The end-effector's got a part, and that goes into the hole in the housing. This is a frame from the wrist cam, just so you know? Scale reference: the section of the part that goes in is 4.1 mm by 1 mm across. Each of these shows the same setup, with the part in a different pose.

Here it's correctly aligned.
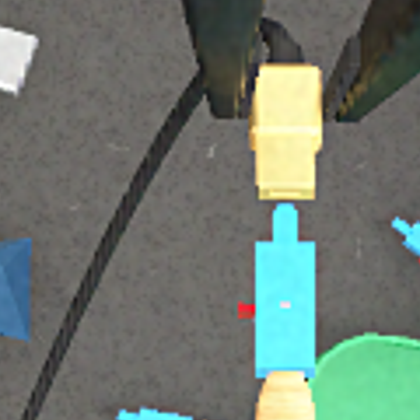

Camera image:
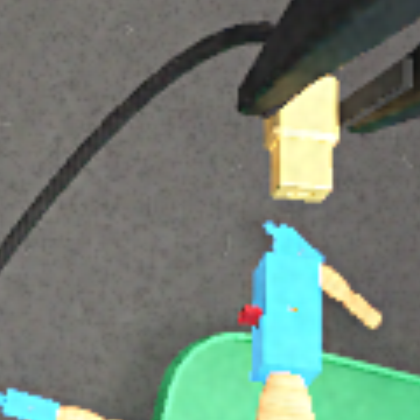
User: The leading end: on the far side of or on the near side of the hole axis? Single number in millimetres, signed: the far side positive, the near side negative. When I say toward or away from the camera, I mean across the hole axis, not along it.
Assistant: 0.9
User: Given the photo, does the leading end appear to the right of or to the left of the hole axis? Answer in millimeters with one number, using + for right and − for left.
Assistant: -2.8
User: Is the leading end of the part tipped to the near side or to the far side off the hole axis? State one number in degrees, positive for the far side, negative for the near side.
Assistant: 12
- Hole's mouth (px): (301,193)
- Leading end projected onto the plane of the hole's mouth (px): (286,195)
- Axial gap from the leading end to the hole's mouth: 6.4 mm

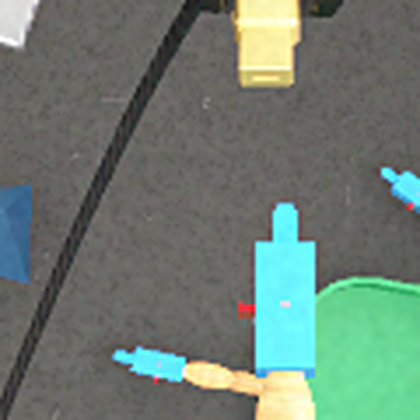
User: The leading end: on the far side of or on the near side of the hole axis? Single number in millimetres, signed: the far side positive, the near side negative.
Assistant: -4.9
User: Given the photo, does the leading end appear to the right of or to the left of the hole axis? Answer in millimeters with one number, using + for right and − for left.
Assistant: 3.7
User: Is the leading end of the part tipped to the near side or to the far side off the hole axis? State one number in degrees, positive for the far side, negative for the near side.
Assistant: 0
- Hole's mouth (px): (266,78)
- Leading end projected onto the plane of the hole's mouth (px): (285,65)
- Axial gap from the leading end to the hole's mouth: 28.6 mm

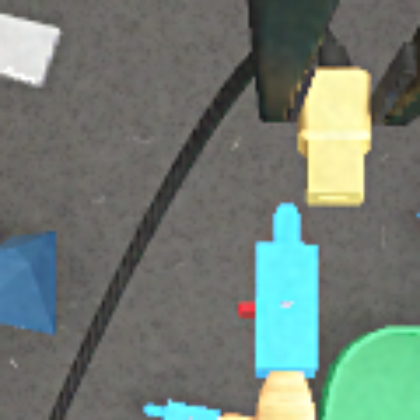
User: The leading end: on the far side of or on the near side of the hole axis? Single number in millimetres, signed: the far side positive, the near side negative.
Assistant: 0.0
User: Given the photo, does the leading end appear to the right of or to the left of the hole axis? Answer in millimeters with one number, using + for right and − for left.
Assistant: -8.5
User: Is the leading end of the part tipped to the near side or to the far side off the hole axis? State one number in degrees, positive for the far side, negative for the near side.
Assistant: 1
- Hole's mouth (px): (334,197)
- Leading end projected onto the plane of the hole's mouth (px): (287,198)
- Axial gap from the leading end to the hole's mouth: 1.4 mm

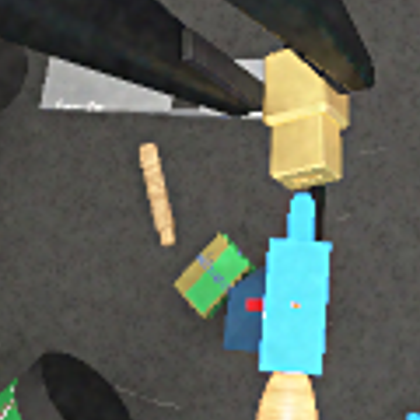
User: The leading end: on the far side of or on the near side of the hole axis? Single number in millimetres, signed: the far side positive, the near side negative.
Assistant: 1.1
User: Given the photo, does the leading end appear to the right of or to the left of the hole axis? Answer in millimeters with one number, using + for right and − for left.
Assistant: -0.6
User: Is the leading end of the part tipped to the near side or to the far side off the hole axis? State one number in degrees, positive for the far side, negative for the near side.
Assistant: -10
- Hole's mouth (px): (306,178)
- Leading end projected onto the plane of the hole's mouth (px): (303,181)
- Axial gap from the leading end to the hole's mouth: 2.4 mm

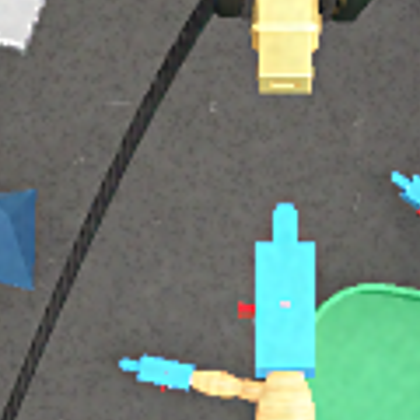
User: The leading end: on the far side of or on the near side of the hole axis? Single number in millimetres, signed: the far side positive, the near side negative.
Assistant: -0.1
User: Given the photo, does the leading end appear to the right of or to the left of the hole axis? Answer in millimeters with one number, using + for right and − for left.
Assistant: 0.1
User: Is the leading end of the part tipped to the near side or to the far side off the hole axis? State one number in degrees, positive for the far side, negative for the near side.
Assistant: 0
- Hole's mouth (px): (285,85)
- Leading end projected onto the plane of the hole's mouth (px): (285,85)
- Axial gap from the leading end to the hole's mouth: 24.2 mm

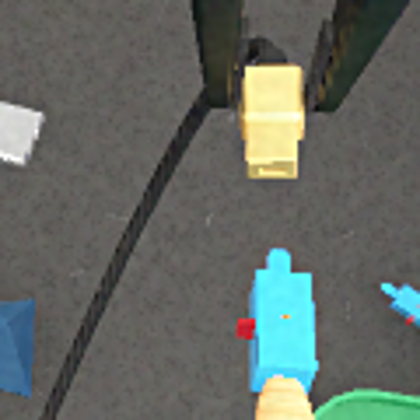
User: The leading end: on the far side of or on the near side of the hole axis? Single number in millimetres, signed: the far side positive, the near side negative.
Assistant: 1.1
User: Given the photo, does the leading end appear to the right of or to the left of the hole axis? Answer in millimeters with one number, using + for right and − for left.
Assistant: 1.2
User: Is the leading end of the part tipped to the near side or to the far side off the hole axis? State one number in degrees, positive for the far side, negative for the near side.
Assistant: 14
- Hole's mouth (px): (272,170)
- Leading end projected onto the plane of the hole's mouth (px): (278,173)
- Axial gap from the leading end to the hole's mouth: 17.7 mm

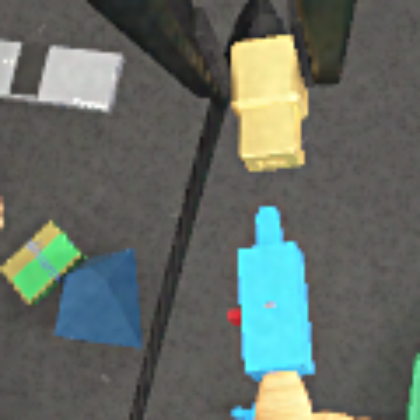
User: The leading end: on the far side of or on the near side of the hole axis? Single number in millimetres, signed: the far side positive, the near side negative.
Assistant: 1.2
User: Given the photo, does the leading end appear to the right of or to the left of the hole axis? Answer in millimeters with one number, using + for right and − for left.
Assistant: -1.0
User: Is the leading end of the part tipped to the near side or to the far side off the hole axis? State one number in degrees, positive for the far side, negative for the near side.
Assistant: 1
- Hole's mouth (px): (271,162)
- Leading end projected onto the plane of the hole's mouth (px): (266,164)
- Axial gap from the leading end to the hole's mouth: 8.3 mm
